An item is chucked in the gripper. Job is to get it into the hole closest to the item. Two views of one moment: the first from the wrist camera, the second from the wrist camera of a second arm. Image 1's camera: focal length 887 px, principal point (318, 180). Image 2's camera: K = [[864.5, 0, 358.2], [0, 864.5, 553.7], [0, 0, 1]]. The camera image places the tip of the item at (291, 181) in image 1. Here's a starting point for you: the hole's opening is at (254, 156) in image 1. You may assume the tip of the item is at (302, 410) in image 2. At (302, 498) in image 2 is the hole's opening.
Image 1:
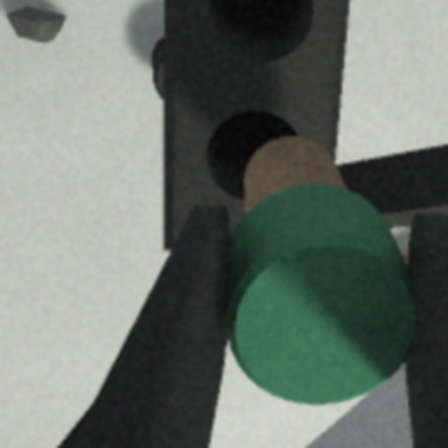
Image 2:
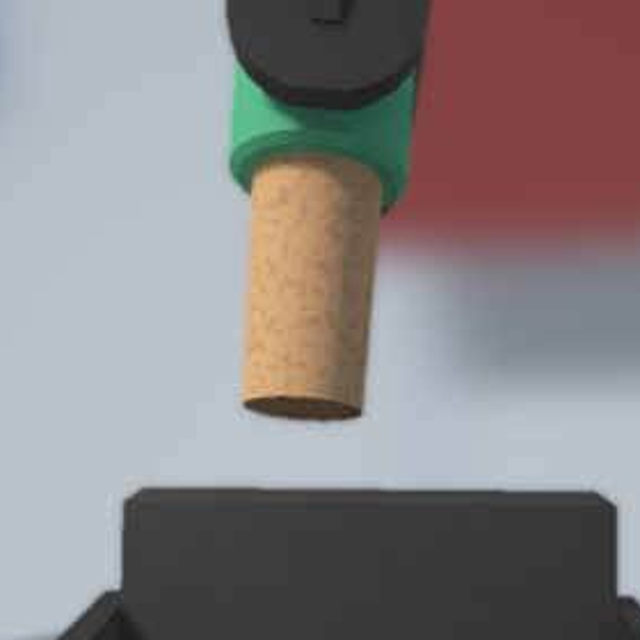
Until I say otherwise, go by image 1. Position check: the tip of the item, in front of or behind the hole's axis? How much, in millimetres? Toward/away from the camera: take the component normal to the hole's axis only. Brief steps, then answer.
Image 1: tip at (291, 181), hole at (254, 156)
Image 2: tip at (302, 410), hole at (302, 498)
Let g be the gap along the axis, d the offset away from image 1's camera, and s the offset to the right in image 1
s ≈ 5.3 mm
In image 1 it looks 4.6 mm out along the axis: 0.39 g + 0.92 d - 0.04 s = 4.6
In image 2 it looks 11.0 mm out along the axis: 0.99 g + 0.01 d + 0.1 s = 11.0
Solving: g = 10.6 mm, d = 0.8 mm
Answer: 0.8 mm behind
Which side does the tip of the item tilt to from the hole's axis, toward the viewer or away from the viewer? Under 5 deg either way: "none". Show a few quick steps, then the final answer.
Tip at (291, 181)
30 mm back along its center line: (311, 266)
If it were straight, that would be at (311, 277)
The difference has a component of 10.4 px toward the viewer
At about 6.73 px/mm, that's 10.4 / 6.73 = 1.5 mm
Its tail end leans asin(1.5 / 30) = 3° that way, so its tip points away from the viewer
Answer: none
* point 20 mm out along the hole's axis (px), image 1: (261, 209)
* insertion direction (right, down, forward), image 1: [-0.11, -0.41, 0.90]
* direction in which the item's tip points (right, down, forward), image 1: [-0.12, -0.36, 0.92]
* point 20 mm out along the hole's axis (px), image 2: (304, 346)
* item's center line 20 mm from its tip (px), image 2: (313, 251)
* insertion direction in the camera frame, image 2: [-0.01, 1.00, -0.04]
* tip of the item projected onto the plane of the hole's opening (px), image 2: (301, 494)
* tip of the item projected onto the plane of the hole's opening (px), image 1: (286, 155)
